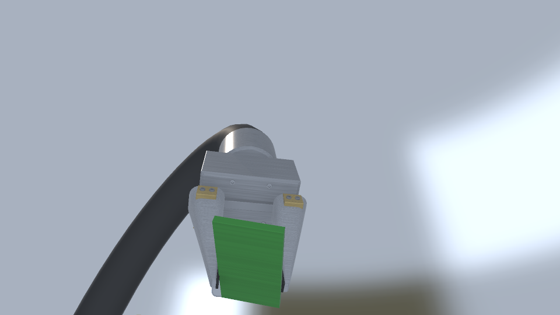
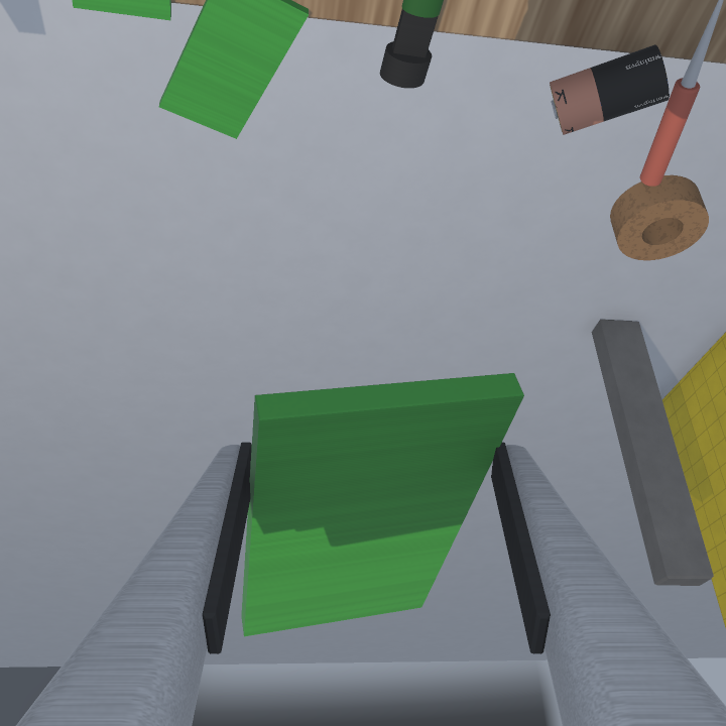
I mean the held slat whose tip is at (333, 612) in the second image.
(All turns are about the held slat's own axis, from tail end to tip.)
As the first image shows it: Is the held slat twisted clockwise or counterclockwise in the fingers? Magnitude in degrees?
13° clockwise
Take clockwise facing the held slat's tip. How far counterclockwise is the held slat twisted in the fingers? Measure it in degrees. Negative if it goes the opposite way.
-13
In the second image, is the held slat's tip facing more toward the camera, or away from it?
Away
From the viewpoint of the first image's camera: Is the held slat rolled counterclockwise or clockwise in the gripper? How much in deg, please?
13° clockwise
